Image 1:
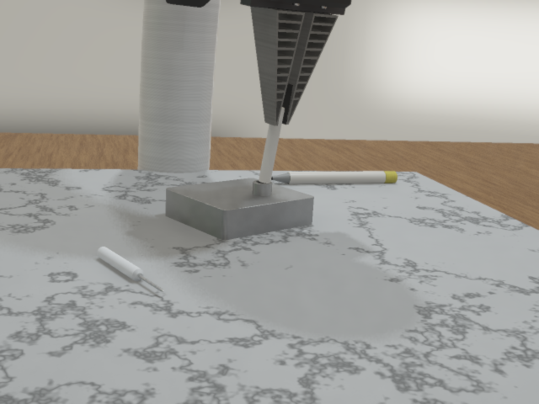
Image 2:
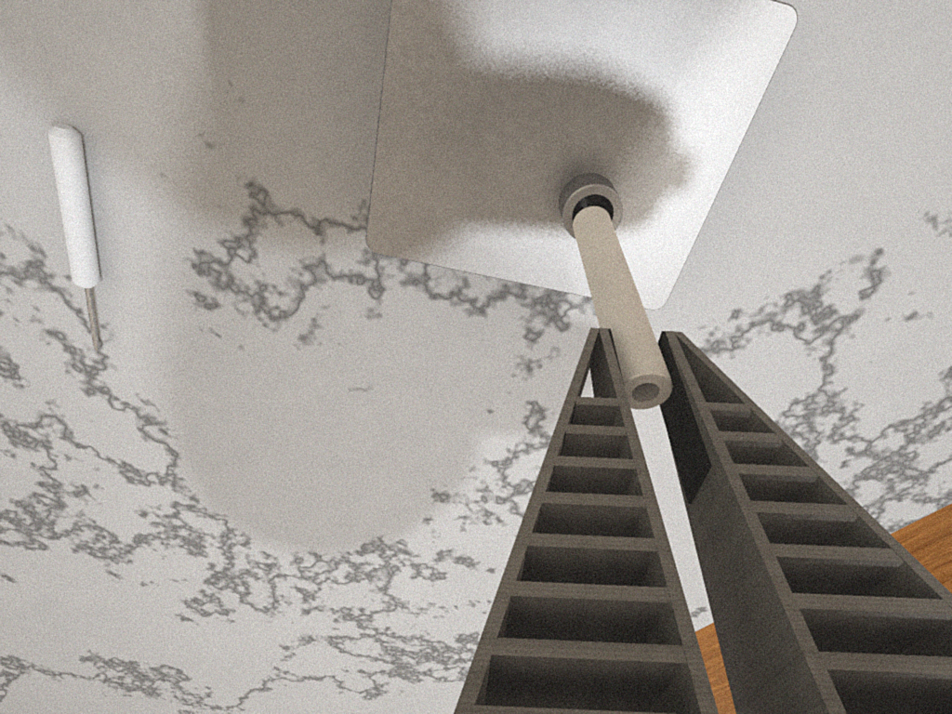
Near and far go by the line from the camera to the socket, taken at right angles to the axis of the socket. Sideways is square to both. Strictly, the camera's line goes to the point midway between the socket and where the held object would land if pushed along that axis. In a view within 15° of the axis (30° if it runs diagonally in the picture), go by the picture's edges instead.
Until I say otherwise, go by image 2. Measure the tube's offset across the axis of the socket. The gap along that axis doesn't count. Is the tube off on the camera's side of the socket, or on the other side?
the other side
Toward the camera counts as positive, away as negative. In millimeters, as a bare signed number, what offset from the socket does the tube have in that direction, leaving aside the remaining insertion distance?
-1.7
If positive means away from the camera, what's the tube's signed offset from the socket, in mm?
+1.7 mm
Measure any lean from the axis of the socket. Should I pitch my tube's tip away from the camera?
Yes.
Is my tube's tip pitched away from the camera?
No.
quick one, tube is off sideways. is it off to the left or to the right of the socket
to the left
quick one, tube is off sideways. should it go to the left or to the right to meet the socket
to the right
